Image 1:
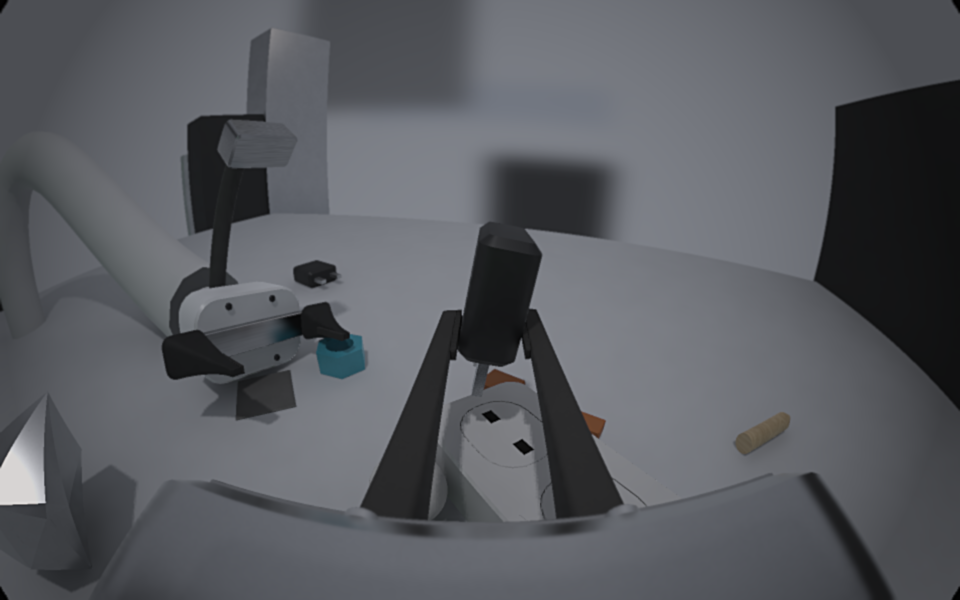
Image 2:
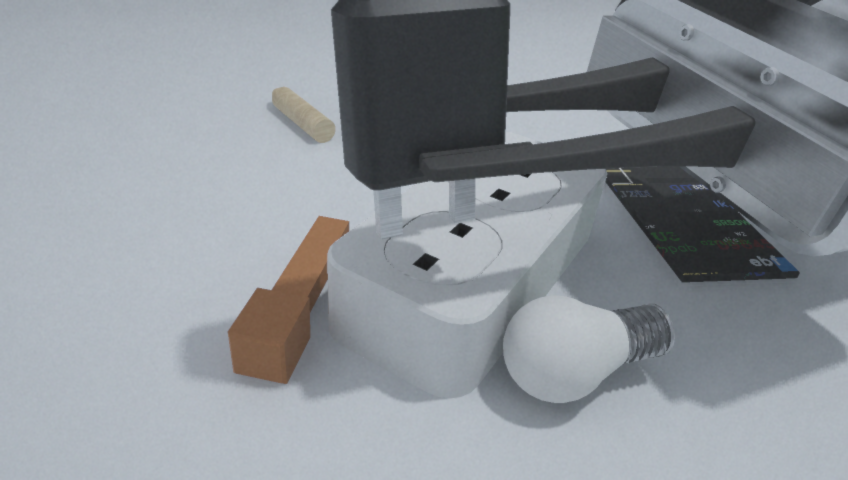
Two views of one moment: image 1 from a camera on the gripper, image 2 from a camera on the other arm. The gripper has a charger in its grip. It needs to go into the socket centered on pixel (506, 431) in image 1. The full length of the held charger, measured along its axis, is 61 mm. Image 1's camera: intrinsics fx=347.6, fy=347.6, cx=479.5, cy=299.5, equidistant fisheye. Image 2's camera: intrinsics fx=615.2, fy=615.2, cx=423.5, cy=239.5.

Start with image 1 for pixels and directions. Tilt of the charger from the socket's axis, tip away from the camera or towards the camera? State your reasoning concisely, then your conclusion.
If it were straight, the charger would be seen about 55° from end-on
It's seen about 58° from end-on
Its upper end leans 58 - 55 = 3° away from the camera, so its tip points towards the camera
So: towards
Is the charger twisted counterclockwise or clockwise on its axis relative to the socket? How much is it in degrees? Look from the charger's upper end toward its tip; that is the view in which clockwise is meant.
35° clockwise
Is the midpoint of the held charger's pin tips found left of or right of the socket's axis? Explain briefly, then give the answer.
Tip at (477, 377), socket at (506, 431)
Gap along the axis ≈ 17.8 mm
Pushed straight in, it lands at (476, 409)
Its miss has a component of 31.3 px left
Scale that way ≈ 2.35 px/mm
Offset = 31.3 / 2.35 = 13.3 mm
So: left
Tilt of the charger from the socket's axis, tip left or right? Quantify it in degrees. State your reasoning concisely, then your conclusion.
Tip at (477, 377)
50 mm back along its center line: (503, 260)
If it were straight, that would be at (480, 259)
The difference has a component of 22.7 px right
At about 2.8 px/mm, that's 22.7 / 2.8 = 8.1 mm
Its upper end leans asin(8.1 / 50) = 9° that way, so its tip points left
So: 9° left
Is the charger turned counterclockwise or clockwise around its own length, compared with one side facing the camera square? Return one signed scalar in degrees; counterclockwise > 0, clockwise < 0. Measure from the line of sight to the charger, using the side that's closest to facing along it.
6
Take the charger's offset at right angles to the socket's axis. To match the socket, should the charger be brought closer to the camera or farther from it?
Closer
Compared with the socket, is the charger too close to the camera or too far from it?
Too far
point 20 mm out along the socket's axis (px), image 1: (510, 393)
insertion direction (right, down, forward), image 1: [-0.03, 0.92, 0.38]
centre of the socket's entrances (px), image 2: (444, 245)
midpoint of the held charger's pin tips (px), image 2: (426, 227)
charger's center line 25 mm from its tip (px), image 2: (424, 141)
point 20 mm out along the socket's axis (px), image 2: (451, 191)
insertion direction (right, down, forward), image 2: [-0.08, 0.81, 0.58]
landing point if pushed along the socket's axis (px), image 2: (421, 277)
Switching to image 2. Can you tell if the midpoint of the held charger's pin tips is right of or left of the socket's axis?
left
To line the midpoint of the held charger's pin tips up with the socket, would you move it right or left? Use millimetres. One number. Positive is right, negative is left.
5.9
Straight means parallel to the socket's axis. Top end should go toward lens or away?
toward
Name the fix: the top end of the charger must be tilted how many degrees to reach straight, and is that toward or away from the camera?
7 degrees toward the camera
